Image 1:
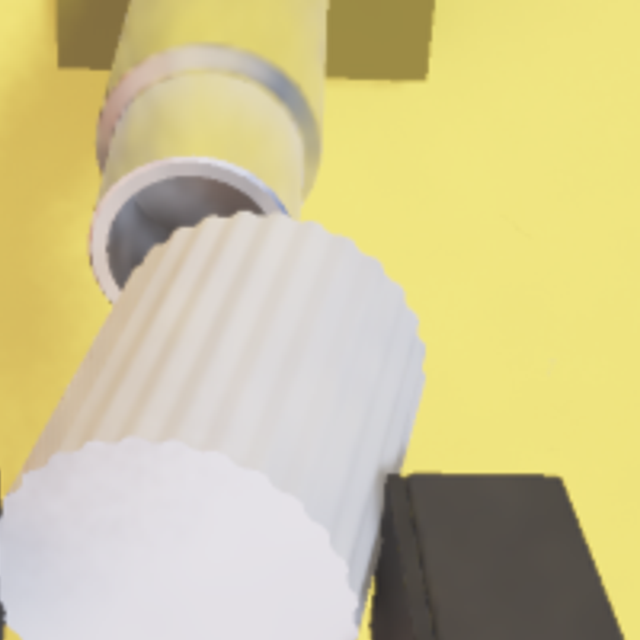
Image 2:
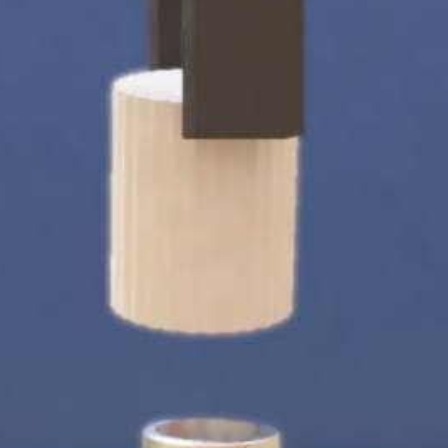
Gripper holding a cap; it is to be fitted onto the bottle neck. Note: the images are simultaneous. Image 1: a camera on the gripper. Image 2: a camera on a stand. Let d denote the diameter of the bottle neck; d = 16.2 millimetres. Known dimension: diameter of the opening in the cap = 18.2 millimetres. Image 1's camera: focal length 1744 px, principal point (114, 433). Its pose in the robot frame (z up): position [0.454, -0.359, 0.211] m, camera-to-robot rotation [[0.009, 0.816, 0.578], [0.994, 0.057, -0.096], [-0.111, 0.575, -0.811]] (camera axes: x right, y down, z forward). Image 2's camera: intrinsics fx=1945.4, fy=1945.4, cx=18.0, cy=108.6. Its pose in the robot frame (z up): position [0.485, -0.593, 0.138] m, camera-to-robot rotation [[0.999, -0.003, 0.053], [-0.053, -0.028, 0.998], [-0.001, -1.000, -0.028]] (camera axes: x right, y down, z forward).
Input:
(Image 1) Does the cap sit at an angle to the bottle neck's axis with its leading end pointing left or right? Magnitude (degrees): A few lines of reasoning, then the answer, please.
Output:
Leading end at (268, 352)
20 mm back along its center line: (198, 522)
If it were straight, that would be at (255, 531)
The difference has a component of 56.9 px left
At about 16.58 px/mm, that's 56.9 / 16.58 = 3.4 mm
Its rear end leans asin(3.4 / 20) = 10° that way, so its leading end points right
=> Right, 10 degrees
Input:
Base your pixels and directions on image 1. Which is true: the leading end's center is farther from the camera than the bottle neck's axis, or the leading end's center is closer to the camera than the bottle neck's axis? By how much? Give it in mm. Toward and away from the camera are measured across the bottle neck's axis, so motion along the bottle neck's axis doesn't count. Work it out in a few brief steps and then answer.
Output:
Image 1: leading end at (268, 352), bottle neck at (191, 253)
Image 2: leading end at (201, 305), bottle neck at (210, 429)
Let g be the gap along the axis, d the offset away from image 1's camera, and s the offset to the right in image 1
s ≈ 6.3 mm
In image 1 it looks 6.0 mm out along the axis: 0.49 g + 0.87 d - 0.04 s = 6.0
In image 2 it looks 14.8 mm out along the axis: 0.98 g + 0.02 d + 0.19 s = 14.8
Solving: g = 13.9 mm, d = -0.6 mm
=> Closer, 0.6 mm
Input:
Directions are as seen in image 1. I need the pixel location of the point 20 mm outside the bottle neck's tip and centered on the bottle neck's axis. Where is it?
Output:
(169, 400)
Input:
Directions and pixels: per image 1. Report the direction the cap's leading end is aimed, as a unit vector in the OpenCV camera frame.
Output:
[0.28, -0.55, 0.79]
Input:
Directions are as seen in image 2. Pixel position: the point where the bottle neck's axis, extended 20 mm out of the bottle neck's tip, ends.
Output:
(211, 260)
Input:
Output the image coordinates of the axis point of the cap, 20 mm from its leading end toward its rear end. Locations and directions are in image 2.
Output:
(204, 144)
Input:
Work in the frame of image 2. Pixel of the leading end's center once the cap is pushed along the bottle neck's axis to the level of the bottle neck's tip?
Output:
(201, 419)
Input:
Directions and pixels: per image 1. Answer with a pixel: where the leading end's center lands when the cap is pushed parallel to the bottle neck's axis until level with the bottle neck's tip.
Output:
(275, 254)
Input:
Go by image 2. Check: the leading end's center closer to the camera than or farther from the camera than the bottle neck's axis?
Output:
Farther
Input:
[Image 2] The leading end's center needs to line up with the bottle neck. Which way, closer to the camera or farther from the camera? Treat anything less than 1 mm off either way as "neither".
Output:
Closer
